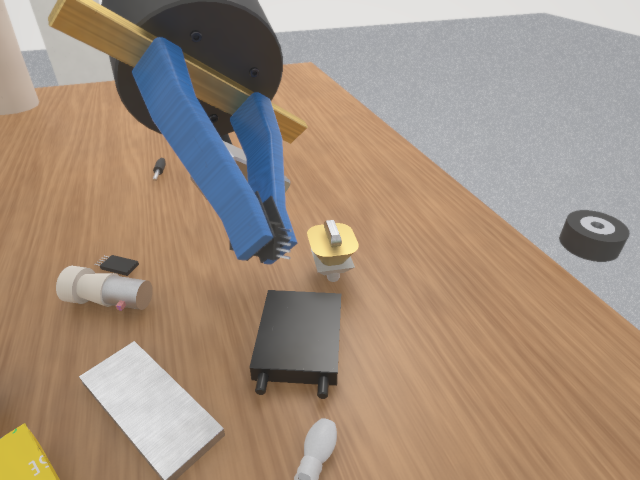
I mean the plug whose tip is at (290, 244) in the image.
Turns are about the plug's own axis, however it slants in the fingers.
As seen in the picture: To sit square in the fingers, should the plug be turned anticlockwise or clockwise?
clockwise
